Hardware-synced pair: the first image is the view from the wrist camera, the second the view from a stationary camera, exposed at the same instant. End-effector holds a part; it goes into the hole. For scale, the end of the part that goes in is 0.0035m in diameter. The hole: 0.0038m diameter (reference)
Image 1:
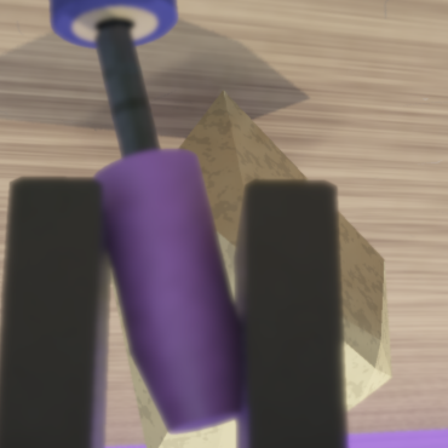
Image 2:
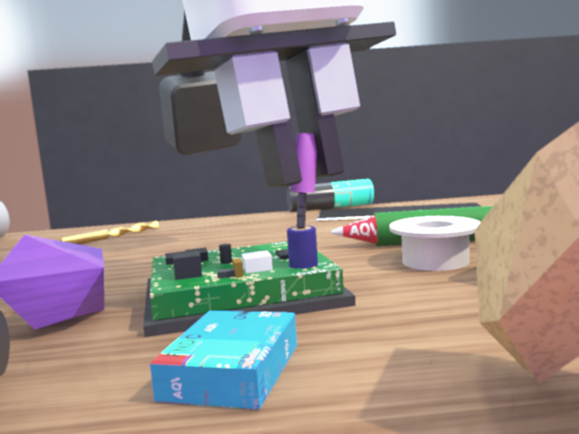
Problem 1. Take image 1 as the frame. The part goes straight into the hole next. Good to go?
Not yet. Tilt the part's back end 8.4 degrees left, pivoting on its tip. Then guide it straight in.
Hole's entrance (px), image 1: (114, 25)
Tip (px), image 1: (111, 30)
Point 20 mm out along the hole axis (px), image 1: (130, 236)
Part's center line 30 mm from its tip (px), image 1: (187, 346)
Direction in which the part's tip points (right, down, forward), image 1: [-0.24, -0.91, 0.33]
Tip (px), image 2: (300, 227)
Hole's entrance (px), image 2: (301, 228)
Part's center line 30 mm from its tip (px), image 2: (304, 150)
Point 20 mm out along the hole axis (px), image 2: (297, 177)
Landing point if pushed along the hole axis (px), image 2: (300, 228)
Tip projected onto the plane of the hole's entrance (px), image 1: (111, 26)
